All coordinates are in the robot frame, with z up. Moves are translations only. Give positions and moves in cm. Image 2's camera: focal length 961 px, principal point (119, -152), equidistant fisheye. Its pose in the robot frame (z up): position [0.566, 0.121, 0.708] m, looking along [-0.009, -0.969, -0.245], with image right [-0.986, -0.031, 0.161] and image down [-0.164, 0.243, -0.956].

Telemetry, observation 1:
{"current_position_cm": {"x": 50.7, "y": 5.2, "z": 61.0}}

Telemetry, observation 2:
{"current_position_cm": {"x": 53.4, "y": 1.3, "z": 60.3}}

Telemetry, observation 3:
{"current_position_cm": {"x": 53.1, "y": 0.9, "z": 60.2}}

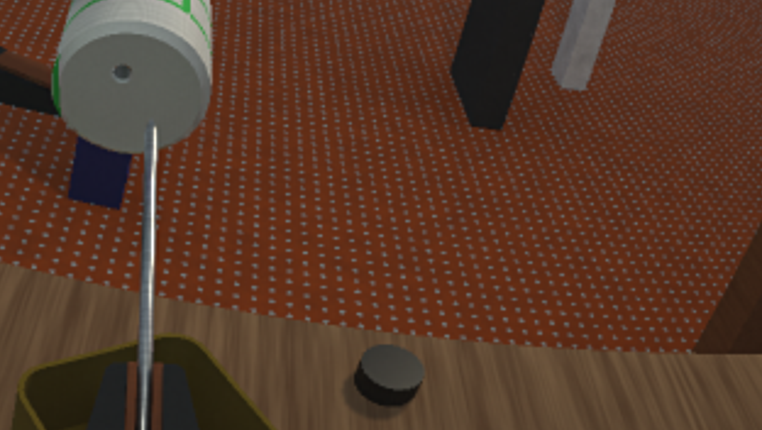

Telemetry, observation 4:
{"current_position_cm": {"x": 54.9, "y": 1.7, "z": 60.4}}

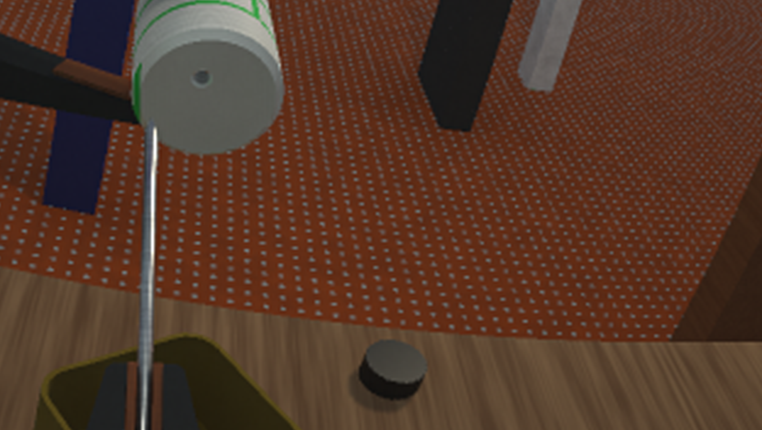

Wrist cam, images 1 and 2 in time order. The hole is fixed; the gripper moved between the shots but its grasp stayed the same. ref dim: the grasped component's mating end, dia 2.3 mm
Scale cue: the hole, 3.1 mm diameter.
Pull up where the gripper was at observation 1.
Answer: {"x": 50.7, "y": 5.2, "z": 61.0}
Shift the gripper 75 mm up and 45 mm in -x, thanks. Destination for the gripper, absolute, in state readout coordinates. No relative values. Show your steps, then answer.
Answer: Now at {"x": 54.9, "y": 1.7, "z": 60.4}
Move by {"x": -4.5, "y": 0.0, "z": 7.5}
x: 54.9 - 4.5 = 50.4
y: 1.7 + 0.0 = 1.7
z: 60.4 + 7.5 = 67.9
So: {"x": 50.4, "y": 1.7, "z": 67.9}
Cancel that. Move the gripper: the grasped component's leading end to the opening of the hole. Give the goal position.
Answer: {"x": 53.9, "y": 0.4, "z": 60.7}
